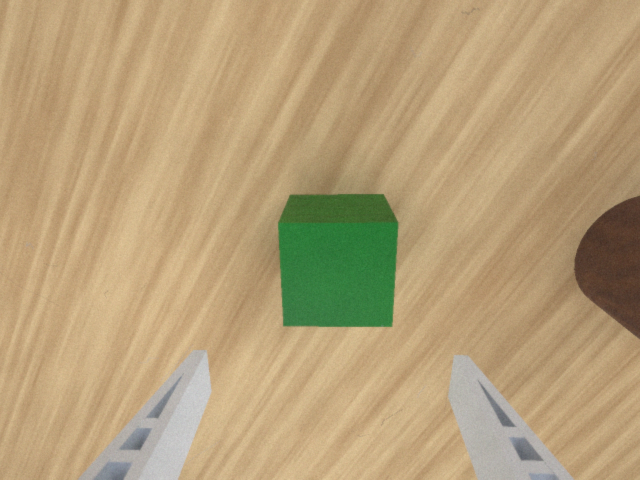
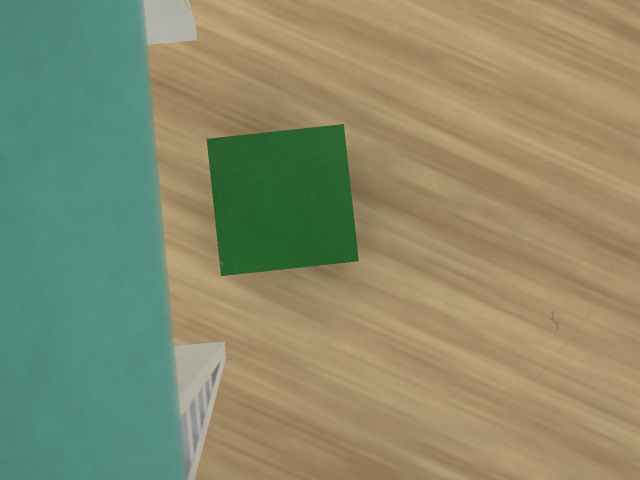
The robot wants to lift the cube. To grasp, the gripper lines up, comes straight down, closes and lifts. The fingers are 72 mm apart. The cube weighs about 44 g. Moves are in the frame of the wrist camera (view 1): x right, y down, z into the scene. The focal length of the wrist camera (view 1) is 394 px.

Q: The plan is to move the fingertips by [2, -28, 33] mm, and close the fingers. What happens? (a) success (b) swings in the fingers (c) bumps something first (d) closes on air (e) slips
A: a

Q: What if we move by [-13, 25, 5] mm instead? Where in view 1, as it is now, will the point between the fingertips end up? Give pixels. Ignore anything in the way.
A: [288, 449]

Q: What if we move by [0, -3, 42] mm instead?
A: [326, 331]
